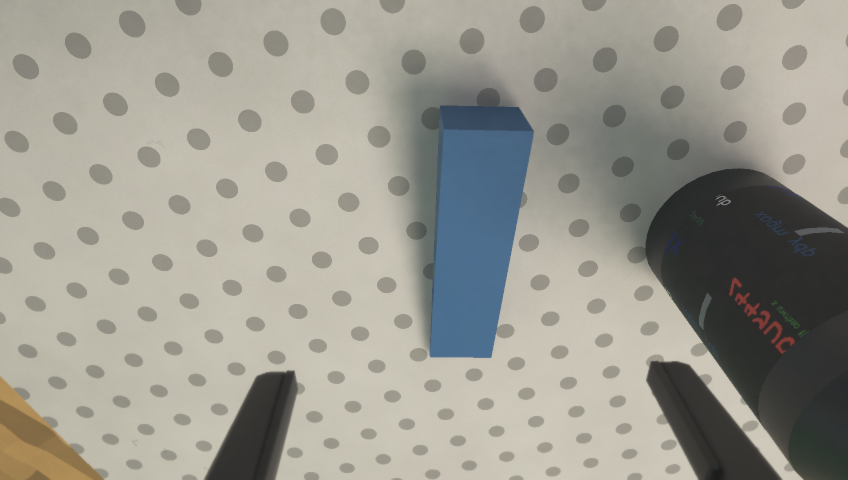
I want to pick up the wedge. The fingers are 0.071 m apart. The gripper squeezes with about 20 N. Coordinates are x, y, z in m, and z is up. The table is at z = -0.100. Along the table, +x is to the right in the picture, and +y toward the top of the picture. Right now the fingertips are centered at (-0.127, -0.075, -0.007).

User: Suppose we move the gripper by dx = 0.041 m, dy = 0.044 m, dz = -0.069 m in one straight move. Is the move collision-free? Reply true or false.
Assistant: true

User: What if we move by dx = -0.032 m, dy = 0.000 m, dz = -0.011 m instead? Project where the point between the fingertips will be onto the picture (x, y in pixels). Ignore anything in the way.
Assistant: (321, 340)

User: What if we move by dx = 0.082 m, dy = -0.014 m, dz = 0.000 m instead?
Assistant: (847, 416)
